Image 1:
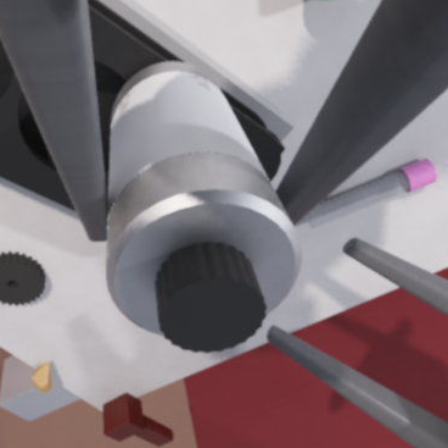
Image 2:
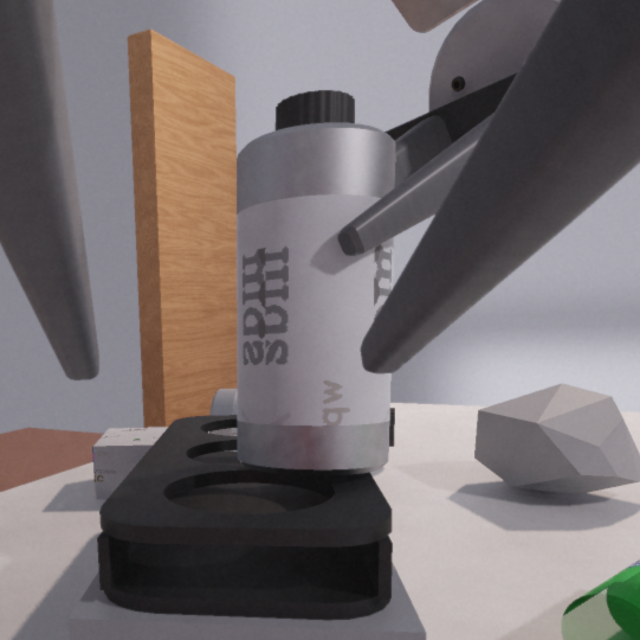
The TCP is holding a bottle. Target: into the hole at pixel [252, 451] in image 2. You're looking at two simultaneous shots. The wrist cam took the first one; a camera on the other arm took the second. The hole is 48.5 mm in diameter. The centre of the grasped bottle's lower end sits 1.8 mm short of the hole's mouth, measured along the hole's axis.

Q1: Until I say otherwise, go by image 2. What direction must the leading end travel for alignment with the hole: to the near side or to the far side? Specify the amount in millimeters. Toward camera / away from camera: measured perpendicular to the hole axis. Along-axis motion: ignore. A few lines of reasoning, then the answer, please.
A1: Image 2: leading end at [311, 464], hole at [252, 451]
Image 1: leading end at [168, 122], hole at [80, 123]
Let g be the gap along the axis, d the offset away from image 2's camera, and s the offset to the right in image 2
s ≈ 19.5 mm
In image 2 it looks -4.4 mm out along the axis: 0.98 g + 0.2 d - 0.01 s = -4.4
In image 1 it looks 35.3 mm across the axis (right is positive): -0.88 d + 0.48 s = 35.3
Solving: g = 1.7 mm, d = -29.5 mm
Answer: 29.5 mm to the far side

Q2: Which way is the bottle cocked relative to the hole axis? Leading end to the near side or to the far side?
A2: near side

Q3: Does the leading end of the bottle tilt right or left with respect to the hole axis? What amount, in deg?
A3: 1° left

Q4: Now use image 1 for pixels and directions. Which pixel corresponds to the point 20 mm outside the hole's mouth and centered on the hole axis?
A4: [79, 147]

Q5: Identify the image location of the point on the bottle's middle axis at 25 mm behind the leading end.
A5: [174, 149]

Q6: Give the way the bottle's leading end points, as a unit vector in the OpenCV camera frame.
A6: [-0.03, -0.66, 0.75]

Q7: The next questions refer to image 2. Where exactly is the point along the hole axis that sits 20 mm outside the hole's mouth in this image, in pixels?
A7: [251, 396]

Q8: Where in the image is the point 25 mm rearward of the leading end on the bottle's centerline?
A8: [311, 385]

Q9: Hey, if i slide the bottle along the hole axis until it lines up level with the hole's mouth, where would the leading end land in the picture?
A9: [311, 470]

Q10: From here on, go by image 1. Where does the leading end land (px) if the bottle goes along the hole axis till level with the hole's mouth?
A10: [167, 120]

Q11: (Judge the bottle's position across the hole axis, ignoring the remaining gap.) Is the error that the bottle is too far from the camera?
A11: Yes

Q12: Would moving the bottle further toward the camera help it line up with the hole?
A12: Yes
